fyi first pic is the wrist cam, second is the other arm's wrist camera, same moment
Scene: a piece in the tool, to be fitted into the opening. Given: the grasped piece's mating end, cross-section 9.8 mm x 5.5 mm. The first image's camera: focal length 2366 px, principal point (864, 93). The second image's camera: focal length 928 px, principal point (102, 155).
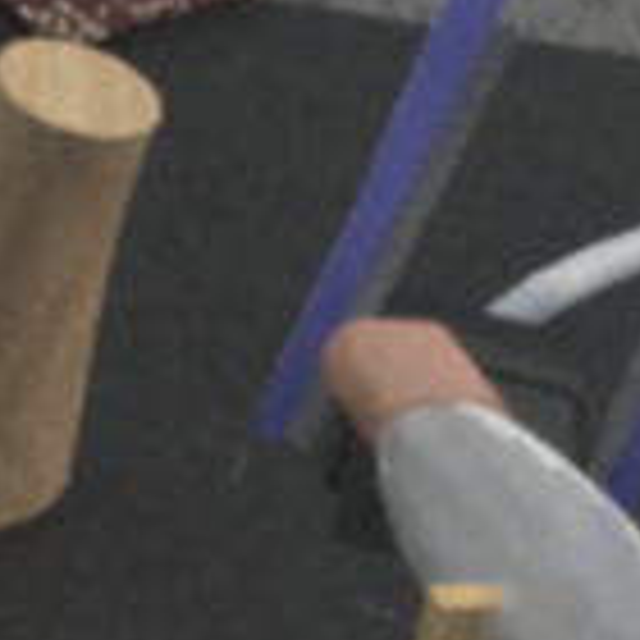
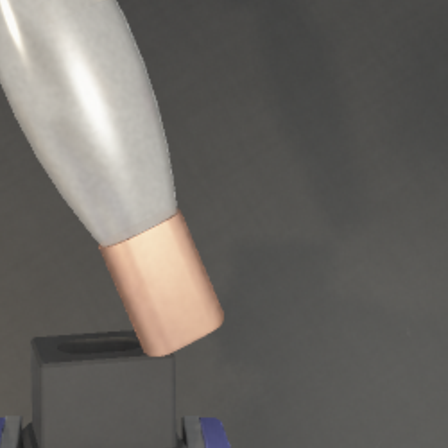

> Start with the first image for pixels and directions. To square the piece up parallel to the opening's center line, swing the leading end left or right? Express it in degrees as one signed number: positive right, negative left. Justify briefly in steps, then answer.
Leading end at (387, 354)
30 mm back along its center line: (531, 558)
If it were straight, that would be at (353, 517)
The difference has a component of 182.8 px right
At about 16.74 px/mm, that's 182.8 / 16.74 = 10.9 mm
Its rear end leans asin(10.9 / 30) = 21° that way, so its leading end points left
Final answer: 21
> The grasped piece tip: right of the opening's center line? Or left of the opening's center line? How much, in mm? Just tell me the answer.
6.2 mm left
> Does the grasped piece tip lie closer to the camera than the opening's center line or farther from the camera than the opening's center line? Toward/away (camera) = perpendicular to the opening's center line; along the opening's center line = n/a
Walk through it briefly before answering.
The first image: leading end at (387, 354), opening at (453, 495)
The second image: leading end at (185, 336), opening at (100, 345)
Let g be the gap along the axis, d the offset away from the first image's camera, and s the offset to the right in the first image
s ≈ -6.2 mm
In the first image it looks -9.6 mm out along the axis: 0.38 g + 0.93 d + 0.04 s = -9.6
In the second image it looks 0.7 mm out along the axis: 0.96 g + 0.27 d - 0.09 s = 0.7
Solving: g = 3.4 mm, d = -11.4 mm
Final answer: Closer
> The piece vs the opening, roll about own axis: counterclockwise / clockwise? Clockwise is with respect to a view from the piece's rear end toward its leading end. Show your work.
Across its leading end, its midline runs from (324, 353) to (447, 355)
Matched to the opening, that would run from (326, 347) to (446, 361)
So it's rolled about 6° counterclockwise
Final answer: Counterclockwise
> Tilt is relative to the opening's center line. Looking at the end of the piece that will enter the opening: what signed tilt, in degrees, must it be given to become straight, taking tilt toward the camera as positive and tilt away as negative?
-5°
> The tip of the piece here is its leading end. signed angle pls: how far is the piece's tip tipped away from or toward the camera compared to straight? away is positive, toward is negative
-5°
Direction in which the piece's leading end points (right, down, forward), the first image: [-0.46, -0.33, 0.82]
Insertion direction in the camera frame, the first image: [-0.13, -0.22, 0.97]
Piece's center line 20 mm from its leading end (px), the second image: (114, 170)
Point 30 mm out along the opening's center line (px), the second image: (94, 94)
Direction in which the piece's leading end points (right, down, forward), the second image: [0.39, 0.91, 0.12]
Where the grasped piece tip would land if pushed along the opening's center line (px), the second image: (185, 367)
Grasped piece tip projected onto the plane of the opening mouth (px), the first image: (390, 338)
